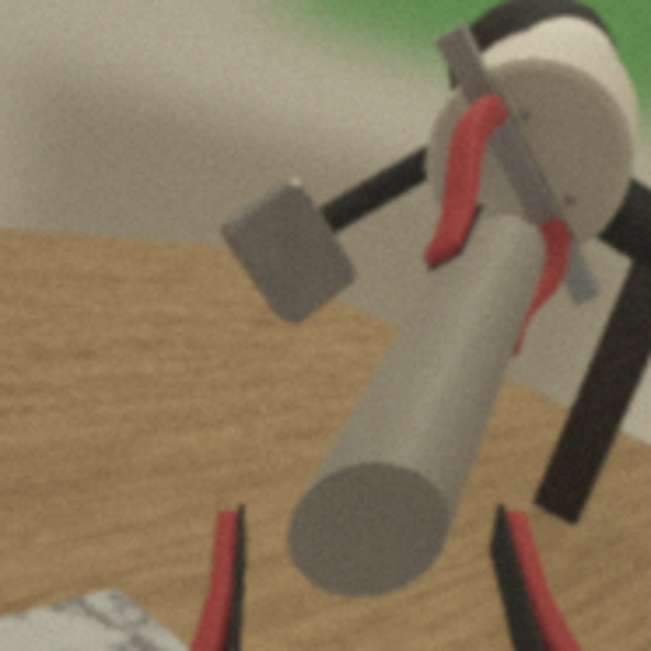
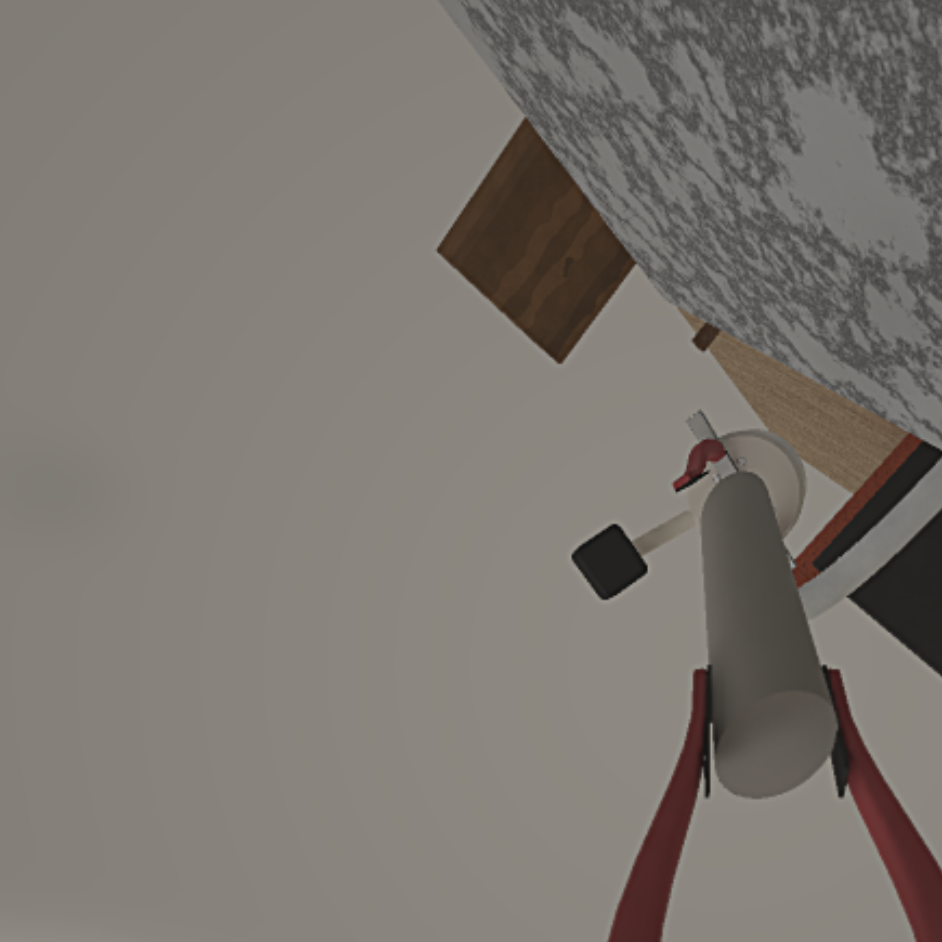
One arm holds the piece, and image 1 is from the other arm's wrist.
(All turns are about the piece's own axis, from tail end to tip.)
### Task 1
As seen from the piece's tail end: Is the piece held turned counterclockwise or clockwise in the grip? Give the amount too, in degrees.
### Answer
clockwise, 20°

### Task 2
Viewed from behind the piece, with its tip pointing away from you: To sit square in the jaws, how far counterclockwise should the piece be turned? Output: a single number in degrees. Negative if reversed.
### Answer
20

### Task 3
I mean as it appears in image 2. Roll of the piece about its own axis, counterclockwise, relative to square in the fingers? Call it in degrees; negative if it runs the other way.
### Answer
-20

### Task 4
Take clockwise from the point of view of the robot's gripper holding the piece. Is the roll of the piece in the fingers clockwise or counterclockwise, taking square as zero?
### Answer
clockwise
